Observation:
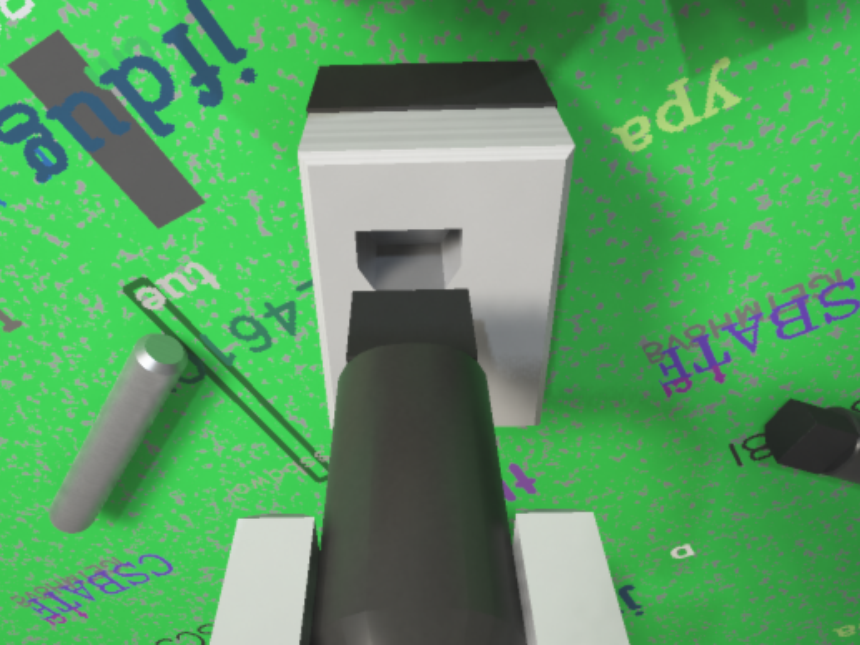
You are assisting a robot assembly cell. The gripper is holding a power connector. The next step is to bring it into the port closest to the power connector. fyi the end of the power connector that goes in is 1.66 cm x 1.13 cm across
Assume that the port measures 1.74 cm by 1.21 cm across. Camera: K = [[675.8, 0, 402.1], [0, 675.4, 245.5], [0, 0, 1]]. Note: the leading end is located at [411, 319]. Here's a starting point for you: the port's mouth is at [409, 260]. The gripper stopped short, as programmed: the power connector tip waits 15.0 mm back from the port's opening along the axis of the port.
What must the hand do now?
It's lined up and straight, so slide it straight in.
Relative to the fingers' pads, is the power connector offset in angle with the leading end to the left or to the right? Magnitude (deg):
0°
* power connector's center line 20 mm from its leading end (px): [413, 422]
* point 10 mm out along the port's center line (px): [410, 297]
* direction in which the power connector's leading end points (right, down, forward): [0.00, -0.55, 0.84]
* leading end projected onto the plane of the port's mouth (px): [409, 261]
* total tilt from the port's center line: 0°
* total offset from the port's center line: 0 mm
